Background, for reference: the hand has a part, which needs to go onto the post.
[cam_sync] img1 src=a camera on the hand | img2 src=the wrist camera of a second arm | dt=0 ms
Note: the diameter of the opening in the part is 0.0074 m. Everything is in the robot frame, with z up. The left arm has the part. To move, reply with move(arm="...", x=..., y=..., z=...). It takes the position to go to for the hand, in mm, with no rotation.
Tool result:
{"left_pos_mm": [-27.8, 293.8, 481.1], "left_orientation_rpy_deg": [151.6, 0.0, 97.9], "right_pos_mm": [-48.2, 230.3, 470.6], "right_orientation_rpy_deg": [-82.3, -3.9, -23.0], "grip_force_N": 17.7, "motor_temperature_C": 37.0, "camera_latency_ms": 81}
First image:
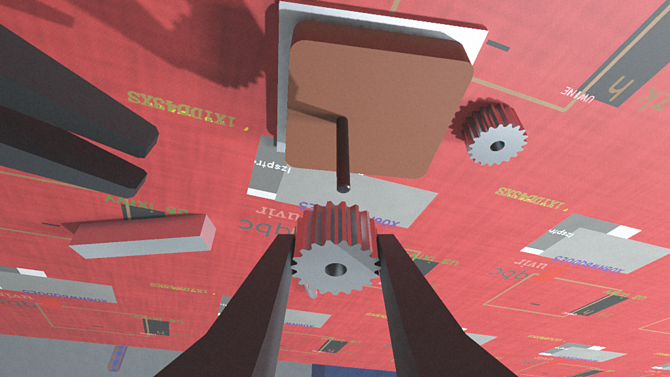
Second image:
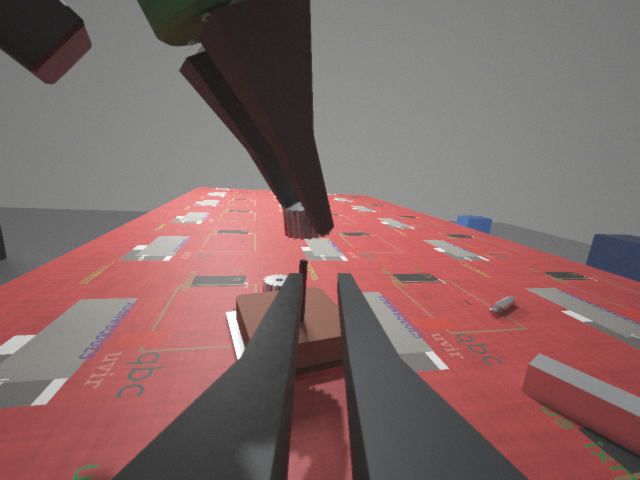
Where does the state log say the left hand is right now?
[-27.8, 293.8, 481.1]

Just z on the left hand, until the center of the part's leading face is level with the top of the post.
move(arm="left", x=-27.8, y=293.8, z=461.9)

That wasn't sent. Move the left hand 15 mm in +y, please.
move(arm="left", x=-27.8, y=308.8, z=481.1)
